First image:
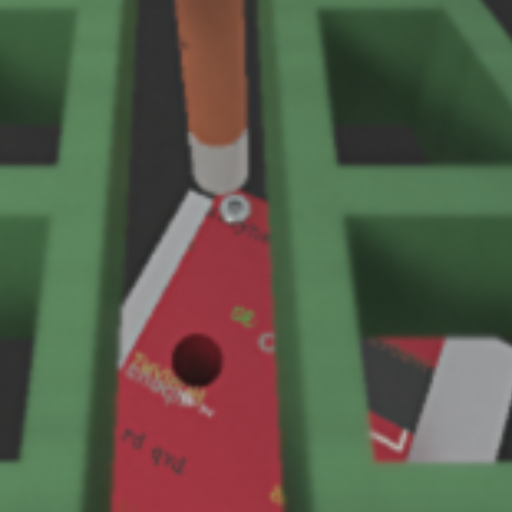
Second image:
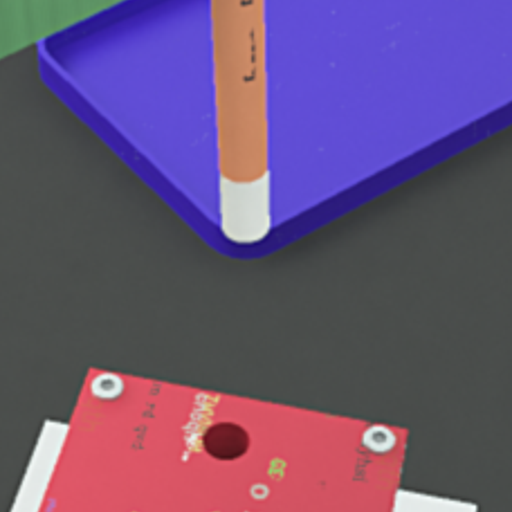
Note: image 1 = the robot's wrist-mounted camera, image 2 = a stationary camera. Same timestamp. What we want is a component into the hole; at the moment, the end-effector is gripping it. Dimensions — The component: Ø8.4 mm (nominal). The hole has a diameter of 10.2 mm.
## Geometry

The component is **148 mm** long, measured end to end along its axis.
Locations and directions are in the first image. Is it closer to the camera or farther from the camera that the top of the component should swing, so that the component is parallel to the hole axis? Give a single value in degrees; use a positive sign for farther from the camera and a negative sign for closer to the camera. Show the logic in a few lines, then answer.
If it were straight, the component would be seen about 31° from end-on
It's seen about 28° from end-on
Its top leans 31 - 28 = 3° closer to the camera, so its leading end points farther from the camera
Answer: 3

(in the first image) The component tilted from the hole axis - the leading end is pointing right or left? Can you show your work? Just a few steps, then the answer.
Leading end at x=220, y=171
30 mm back along its center line: x=213, y=60
If it were straight, that would be at x=224, y=51
The difference has a component of 10.8 px left
At about 7.48 px/mm, that's 10.8 / 7.48 = 1.4 mm
Its top leans asin(1.4 / 30) = 3° that way, so its leading end points right
Answer: right
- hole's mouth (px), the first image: x=197, y=360
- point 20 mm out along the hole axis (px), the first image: x=197, y=315
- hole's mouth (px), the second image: x=226, y=441
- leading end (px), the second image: x=245, y=229
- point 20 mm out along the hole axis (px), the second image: x=228, y=381
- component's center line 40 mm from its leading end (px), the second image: x=239, y=48
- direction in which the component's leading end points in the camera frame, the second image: [0.02, 0.67, 0.75]
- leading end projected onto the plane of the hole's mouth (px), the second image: x=236, y=453
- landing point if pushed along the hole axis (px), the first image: x=215, y=353
